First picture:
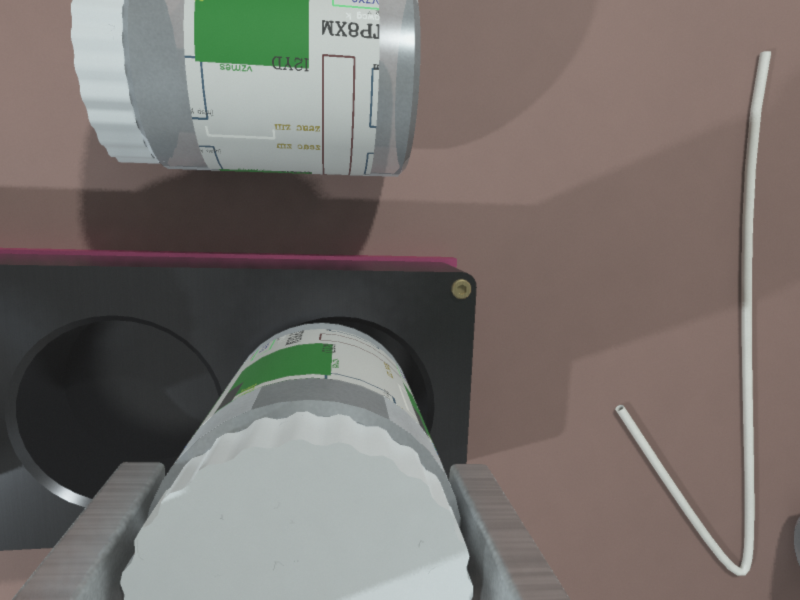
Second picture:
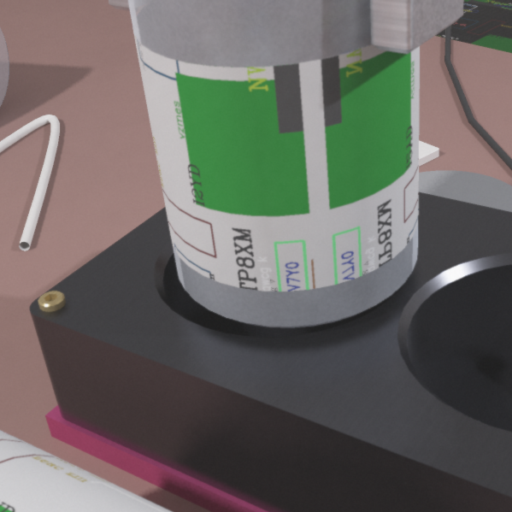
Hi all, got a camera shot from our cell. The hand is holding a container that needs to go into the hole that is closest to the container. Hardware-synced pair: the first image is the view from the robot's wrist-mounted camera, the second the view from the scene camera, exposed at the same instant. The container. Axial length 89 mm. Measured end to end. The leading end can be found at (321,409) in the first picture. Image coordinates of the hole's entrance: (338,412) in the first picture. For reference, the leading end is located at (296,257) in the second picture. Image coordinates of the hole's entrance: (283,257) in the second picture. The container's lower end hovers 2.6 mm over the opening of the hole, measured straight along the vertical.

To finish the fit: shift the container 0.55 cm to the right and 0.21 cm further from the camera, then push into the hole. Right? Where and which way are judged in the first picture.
Yes. It's already straight, so go ahead.
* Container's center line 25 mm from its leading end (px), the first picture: (318,441)
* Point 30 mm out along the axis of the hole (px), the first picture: (340,453)
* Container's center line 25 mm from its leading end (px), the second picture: (288,167)
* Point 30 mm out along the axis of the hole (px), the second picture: (271,148)
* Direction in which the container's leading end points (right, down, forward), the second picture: [0.10, 0.79, 0.60]
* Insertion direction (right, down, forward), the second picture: [0.10, 0.81, 0.57]
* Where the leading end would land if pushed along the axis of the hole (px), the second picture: (297,266)
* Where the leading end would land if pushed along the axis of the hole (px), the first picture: (321,406)
